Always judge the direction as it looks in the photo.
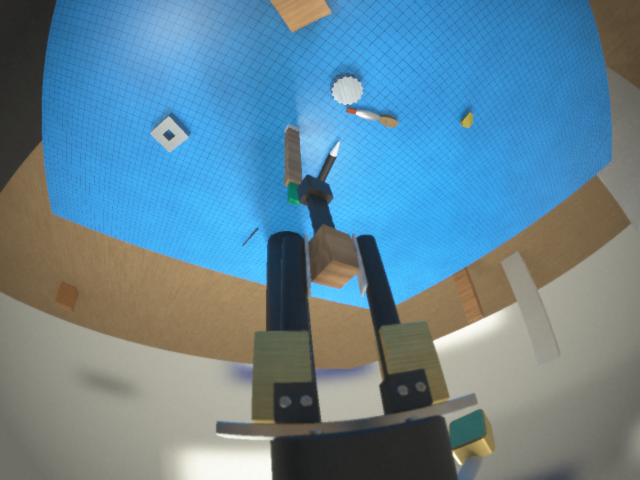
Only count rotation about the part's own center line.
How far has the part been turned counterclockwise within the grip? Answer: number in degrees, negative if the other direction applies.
-31
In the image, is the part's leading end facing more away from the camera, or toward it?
Away
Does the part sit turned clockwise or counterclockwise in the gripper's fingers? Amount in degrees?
31° clockwise
